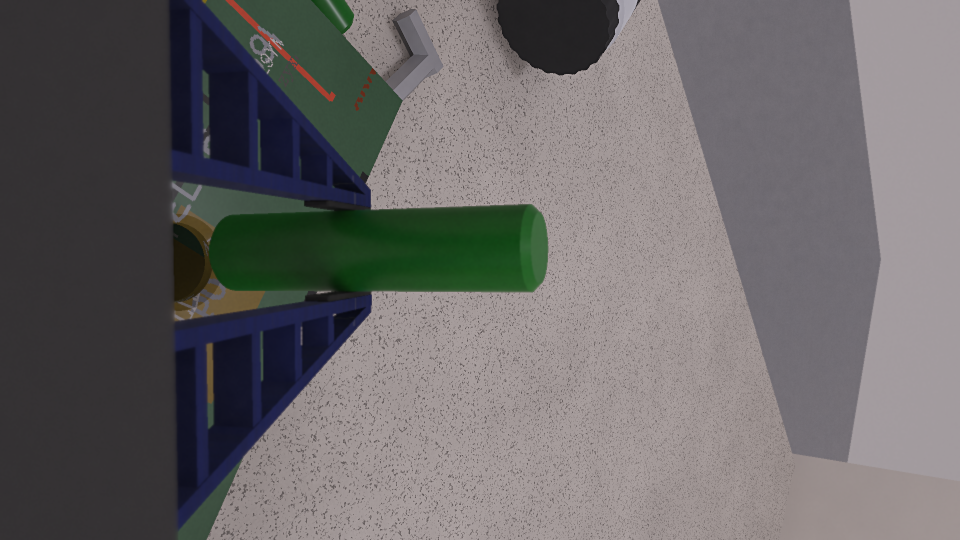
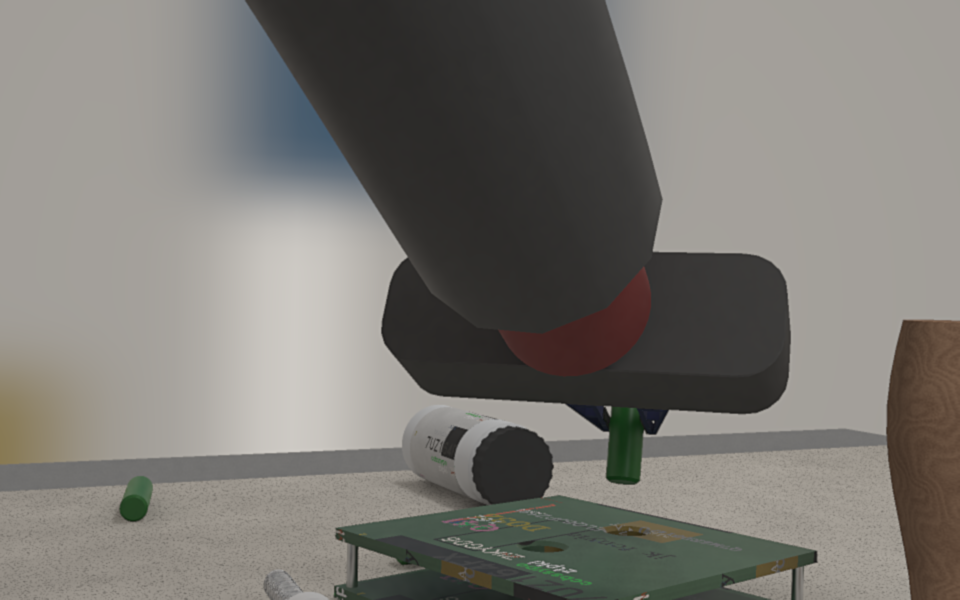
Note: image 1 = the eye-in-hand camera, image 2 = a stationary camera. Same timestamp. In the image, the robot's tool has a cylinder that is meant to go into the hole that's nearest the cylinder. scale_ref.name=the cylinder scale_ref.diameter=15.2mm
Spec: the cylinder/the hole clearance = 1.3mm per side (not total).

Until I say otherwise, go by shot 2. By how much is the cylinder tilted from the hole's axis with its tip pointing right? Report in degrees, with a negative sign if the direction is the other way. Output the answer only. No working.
-2.6

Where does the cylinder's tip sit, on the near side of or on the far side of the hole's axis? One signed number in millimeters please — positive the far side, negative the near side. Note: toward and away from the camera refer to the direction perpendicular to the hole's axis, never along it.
-1

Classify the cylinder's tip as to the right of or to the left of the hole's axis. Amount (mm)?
2 mm left

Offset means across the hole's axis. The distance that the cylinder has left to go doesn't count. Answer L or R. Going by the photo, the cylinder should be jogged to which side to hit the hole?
R

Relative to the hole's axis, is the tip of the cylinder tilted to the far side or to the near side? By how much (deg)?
18.5 degrees to the near side

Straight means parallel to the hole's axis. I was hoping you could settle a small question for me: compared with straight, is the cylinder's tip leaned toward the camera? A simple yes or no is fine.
Yes

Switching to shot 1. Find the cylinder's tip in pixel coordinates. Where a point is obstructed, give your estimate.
(230, 252)

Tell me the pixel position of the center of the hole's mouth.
(180, 262)

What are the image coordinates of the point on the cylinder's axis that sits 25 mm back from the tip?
(339, 251)

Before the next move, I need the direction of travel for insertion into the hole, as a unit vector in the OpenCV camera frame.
[-0.80, -0.02, 0.60]

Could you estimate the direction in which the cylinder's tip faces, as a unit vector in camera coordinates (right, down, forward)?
[-0.95, 0.00, 0.32]

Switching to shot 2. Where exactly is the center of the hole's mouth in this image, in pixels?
(626, 530)

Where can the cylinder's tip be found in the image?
(622, 482)

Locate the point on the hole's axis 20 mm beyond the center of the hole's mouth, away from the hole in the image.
(628, 485)

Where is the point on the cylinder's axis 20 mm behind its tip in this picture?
(626, 437)

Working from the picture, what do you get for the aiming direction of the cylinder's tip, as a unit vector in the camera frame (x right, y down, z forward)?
[-0.11, 0.95, -0.29]

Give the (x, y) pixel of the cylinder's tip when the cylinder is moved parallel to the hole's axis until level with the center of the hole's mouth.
(621, 530)

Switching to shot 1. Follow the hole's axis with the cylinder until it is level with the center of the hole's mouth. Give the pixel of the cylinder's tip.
(174, 252)

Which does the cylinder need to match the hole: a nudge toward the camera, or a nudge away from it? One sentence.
It needs a nudge away from the camera.

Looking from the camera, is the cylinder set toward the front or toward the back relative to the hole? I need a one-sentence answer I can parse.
It is set toward the front.

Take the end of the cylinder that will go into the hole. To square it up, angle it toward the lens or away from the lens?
Away from the lens

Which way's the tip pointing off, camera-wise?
Toward the camera.

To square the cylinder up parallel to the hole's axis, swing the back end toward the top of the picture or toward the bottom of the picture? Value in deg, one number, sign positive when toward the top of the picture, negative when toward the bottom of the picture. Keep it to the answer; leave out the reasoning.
-1.0
